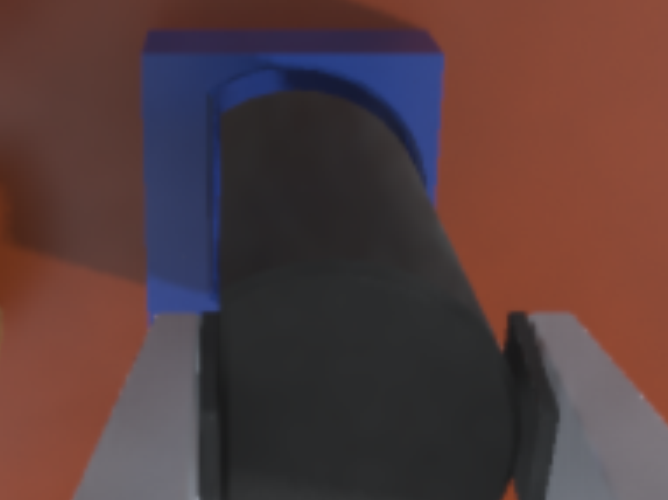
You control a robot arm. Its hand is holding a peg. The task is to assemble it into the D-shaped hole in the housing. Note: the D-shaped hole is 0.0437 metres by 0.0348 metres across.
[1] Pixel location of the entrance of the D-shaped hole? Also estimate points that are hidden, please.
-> (290, 198)
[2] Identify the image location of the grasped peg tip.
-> (294, 213)
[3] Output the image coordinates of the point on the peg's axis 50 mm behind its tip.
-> (312, 337)
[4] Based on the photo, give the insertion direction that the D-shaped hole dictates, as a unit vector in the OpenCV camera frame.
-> [0.00, -0.38, 0.93]
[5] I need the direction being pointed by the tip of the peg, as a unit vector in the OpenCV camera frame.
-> [-0.01, -0.37, 0.93]
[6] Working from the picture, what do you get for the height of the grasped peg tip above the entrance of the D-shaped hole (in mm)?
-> 6.4 mm
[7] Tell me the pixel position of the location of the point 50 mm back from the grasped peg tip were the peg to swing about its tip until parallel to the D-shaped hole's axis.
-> (310, 341)
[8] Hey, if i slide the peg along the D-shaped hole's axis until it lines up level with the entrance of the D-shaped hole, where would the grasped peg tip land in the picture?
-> (292, 201)
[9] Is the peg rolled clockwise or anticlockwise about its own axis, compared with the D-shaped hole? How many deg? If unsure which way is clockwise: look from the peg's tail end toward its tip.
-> 0.0°
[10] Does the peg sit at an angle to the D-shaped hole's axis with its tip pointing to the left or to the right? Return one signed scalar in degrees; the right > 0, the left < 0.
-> -0.4
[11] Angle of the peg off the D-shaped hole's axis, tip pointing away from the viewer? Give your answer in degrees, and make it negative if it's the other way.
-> 0.6
